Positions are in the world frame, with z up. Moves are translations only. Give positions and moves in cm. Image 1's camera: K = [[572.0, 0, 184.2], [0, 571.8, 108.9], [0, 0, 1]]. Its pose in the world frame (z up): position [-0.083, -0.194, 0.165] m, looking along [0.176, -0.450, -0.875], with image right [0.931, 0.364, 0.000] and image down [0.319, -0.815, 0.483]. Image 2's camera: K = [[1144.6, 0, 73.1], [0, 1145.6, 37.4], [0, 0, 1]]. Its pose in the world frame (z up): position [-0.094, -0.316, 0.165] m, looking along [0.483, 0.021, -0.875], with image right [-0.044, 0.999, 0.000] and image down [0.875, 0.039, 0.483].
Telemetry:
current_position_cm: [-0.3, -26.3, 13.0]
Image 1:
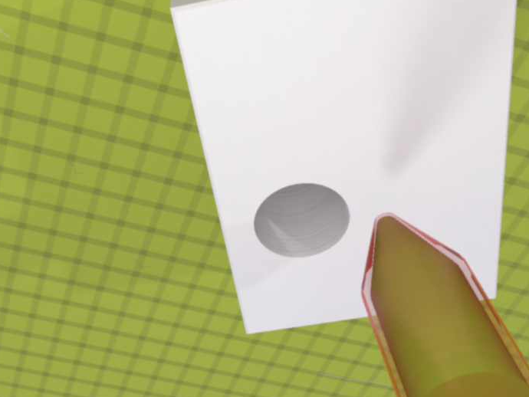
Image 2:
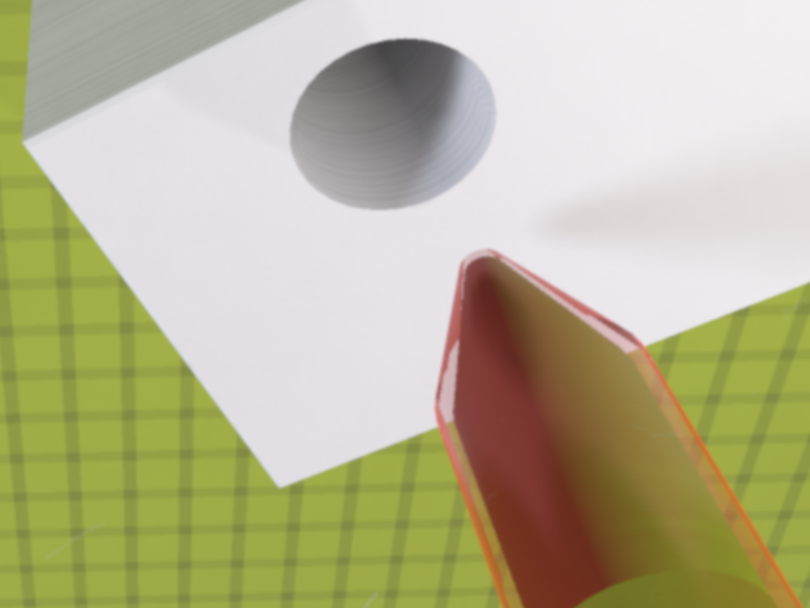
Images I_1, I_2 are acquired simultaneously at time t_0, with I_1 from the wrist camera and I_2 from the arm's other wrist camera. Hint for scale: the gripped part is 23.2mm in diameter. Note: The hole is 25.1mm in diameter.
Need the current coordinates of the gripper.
[-0.3, -26.3, 13.0]
